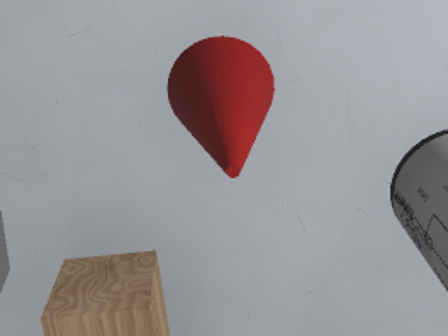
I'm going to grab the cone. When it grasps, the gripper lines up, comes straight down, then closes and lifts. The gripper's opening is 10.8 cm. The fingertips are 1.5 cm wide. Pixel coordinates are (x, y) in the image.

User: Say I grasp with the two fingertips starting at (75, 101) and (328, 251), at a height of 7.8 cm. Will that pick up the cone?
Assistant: No.
